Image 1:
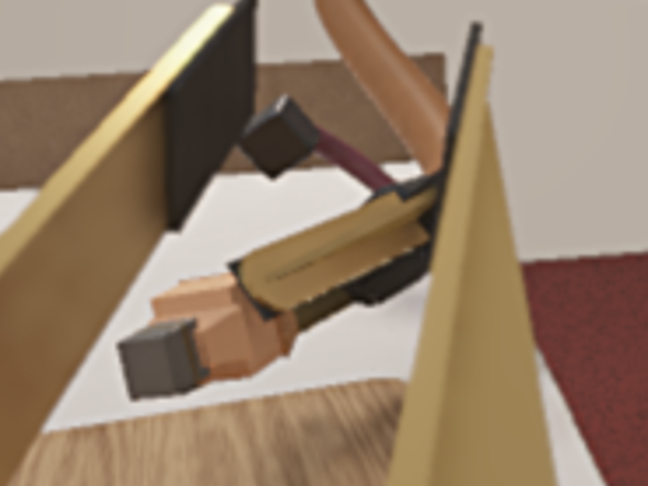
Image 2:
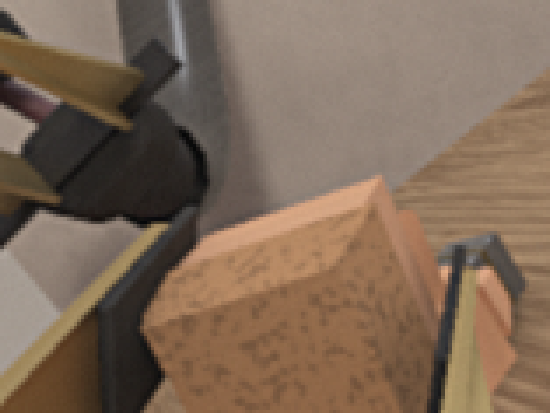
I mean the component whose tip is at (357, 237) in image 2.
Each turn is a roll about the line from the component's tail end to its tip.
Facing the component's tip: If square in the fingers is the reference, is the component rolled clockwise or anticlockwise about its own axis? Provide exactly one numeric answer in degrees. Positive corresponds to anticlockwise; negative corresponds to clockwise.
-28
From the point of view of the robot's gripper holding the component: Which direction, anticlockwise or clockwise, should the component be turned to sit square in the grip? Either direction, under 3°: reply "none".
Clockwise
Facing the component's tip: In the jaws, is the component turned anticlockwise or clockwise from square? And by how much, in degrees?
Clockwise, 28°
